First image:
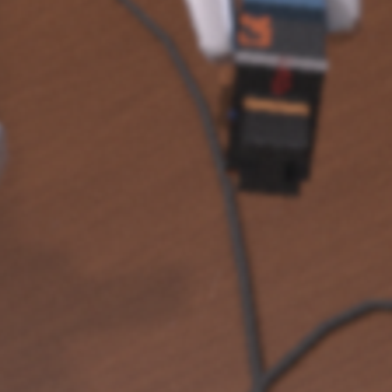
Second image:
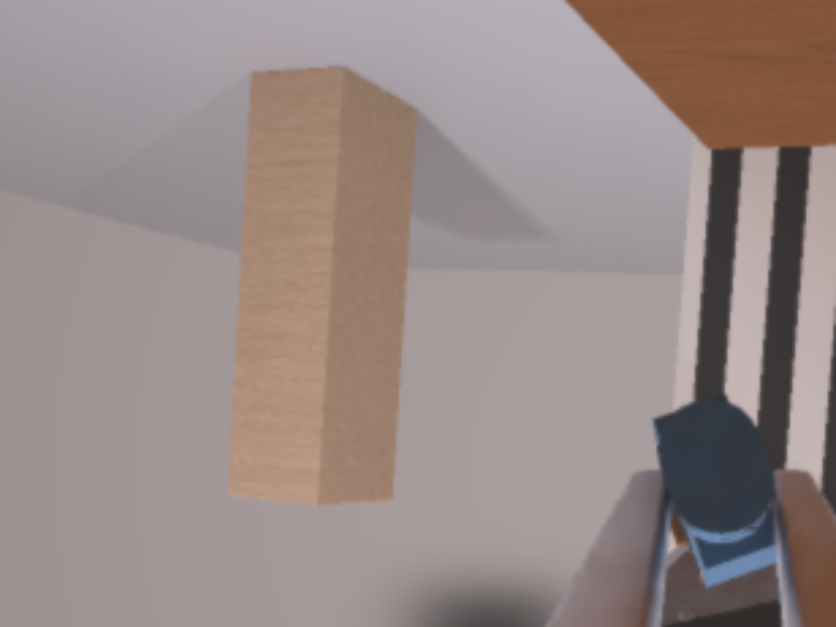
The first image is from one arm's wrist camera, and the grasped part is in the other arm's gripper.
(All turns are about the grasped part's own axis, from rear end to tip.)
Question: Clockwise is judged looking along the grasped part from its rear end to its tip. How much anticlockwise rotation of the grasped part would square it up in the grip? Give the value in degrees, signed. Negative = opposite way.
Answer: -19.6

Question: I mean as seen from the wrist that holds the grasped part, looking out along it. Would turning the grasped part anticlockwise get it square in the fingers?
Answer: No
